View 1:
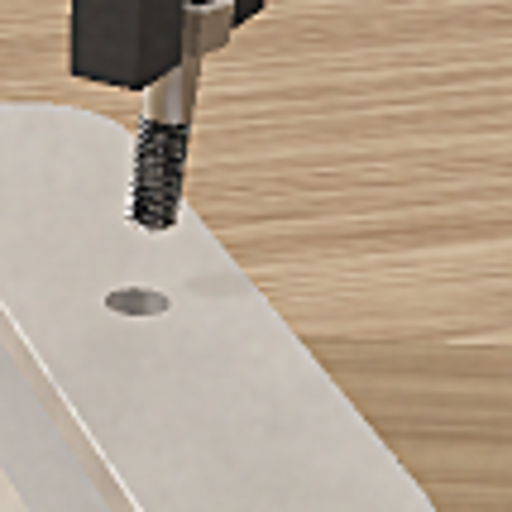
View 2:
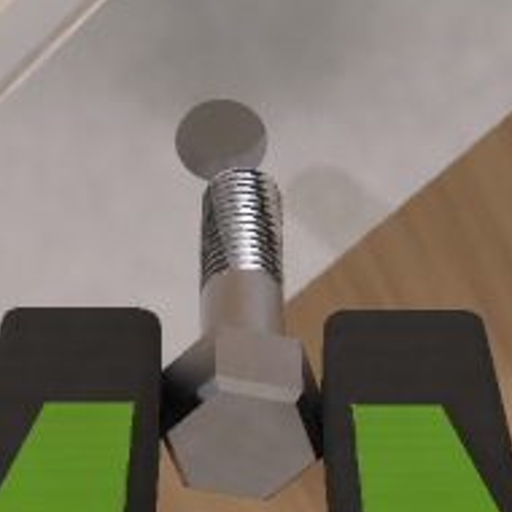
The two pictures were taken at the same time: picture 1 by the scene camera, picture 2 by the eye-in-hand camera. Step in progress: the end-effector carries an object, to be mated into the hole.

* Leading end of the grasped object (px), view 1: (150, 220)
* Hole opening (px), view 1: (137, 302)
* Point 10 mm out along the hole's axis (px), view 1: (141, 218)
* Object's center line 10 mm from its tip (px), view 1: (162, 137)
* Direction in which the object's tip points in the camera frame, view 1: [-0.13, 0.89, 0.44]
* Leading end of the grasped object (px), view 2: (242, 198)
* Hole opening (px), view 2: (221, 141)
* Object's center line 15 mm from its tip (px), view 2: (241, 320)
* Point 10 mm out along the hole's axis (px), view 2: (220, 200)
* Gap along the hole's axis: 9.3 mm
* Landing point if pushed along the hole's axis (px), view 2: (241, 144)
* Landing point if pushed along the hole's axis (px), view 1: (146, 297)

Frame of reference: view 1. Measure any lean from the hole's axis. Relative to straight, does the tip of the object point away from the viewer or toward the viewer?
away

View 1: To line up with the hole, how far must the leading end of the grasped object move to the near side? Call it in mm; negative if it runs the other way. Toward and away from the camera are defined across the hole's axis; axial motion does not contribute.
1.3

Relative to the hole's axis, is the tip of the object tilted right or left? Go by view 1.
Left

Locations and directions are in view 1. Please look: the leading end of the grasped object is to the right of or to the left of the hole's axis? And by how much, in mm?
0.9 mm right

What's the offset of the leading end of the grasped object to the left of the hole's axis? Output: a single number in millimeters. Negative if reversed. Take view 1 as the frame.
-0.9

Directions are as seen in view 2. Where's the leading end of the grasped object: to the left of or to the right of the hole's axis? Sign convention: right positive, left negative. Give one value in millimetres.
1.6

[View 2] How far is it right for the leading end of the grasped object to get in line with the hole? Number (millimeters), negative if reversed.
-1.6

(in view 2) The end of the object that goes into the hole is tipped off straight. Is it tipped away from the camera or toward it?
toward
